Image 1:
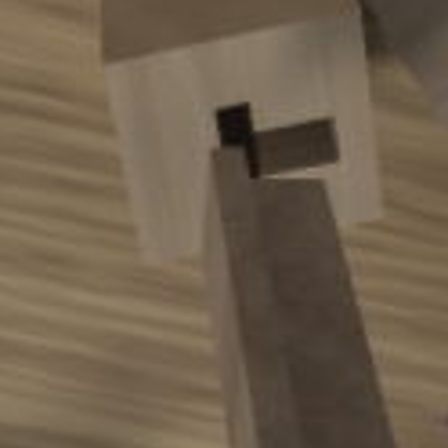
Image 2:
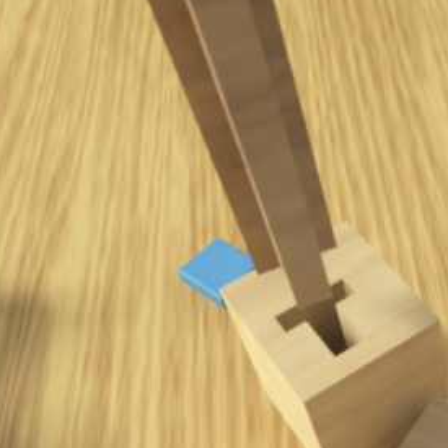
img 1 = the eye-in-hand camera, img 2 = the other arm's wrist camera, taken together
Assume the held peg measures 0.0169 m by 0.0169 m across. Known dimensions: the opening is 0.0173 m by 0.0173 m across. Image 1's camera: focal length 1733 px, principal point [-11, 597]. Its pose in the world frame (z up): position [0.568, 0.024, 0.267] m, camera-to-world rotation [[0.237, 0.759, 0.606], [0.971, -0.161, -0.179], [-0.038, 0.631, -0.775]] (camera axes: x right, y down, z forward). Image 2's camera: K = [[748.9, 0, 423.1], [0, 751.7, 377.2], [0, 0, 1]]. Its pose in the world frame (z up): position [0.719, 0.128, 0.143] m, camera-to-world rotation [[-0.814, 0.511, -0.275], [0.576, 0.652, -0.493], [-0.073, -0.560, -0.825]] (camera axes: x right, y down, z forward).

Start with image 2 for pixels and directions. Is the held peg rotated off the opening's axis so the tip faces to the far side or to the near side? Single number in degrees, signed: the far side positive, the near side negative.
1

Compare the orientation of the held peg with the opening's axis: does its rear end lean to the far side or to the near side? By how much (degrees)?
1 degree to the near side

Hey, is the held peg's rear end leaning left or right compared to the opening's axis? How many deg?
1 degree left

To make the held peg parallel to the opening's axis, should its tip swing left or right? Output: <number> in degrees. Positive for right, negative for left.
-1

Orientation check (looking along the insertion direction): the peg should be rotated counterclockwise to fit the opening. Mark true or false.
True

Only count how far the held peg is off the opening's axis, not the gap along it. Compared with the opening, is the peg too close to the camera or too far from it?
Too far

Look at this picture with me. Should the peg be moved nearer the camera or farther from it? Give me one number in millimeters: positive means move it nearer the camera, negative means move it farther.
+3.2 mm
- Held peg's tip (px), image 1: [262, 200]
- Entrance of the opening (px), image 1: [279, 150]
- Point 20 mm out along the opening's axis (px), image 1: [292, 212]
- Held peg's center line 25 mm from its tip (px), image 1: [281, 288]
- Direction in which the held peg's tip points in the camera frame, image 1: [0.02, -0.64, 0.77]
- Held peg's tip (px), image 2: [303, 274]
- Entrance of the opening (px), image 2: [329, 322]
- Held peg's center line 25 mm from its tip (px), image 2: [272, 178]
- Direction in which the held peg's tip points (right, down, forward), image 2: [0.08, 0.54, 0.84]
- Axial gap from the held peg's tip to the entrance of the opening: 12.5 mm
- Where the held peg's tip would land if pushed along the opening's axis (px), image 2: [315, 313]
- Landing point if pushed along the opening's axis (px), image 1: [256, 162]
